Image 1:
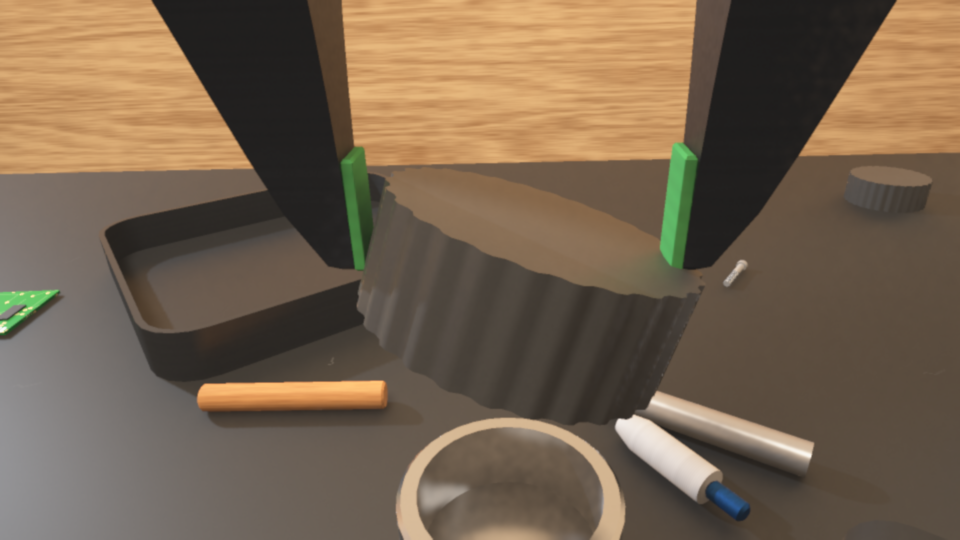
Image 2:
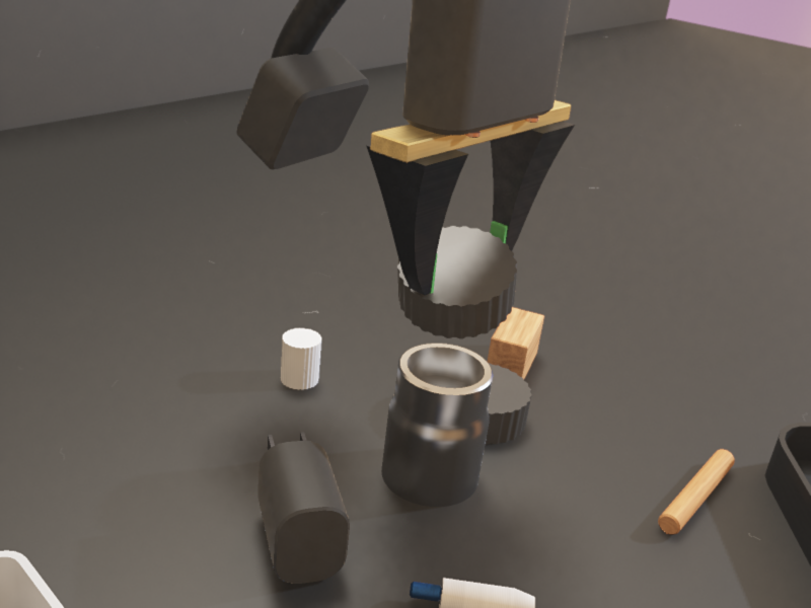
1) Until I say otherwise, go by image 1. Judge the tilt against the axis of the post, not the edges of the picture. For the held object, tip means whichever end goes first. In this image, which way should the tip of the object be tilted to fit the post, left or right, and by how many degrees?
Right, 18 degrees

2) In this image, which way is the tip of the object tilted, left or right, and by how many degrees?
Left, 18 degrees

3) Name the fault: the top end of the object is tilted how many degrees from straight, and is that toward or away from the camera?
6 degrees away from the camera
